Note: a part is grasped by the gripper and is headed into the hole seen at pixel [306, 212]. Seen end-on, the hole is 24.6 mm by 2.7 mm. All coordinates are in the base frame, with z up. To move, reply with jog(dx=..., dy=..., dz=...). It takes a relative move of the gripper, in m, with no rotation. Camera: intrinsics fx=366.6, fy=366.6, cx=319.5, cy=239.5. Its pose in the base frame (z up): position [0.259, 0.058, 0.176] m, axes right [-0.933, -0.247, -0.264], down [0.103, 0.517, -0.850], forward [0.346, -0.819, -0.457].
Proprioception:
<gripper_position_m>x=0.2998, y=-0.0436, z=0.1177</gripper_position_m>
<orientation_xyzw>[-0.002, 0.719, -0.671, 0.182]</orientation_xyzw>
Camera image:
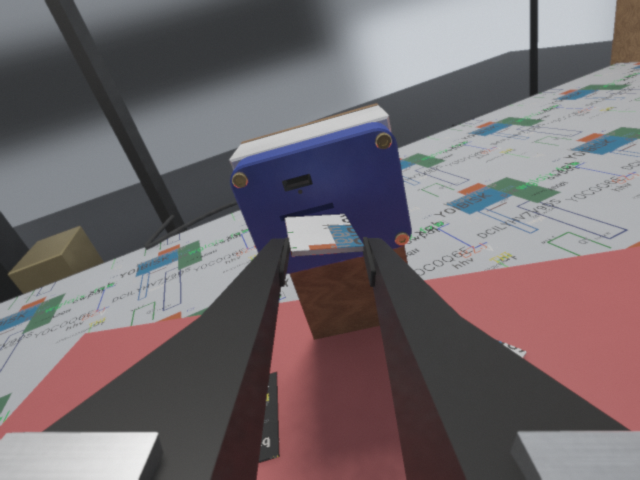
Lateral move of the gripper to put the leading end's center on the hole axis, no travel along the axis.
jog(dx=0.0044, dy=0.0012, dz=-0.0021)
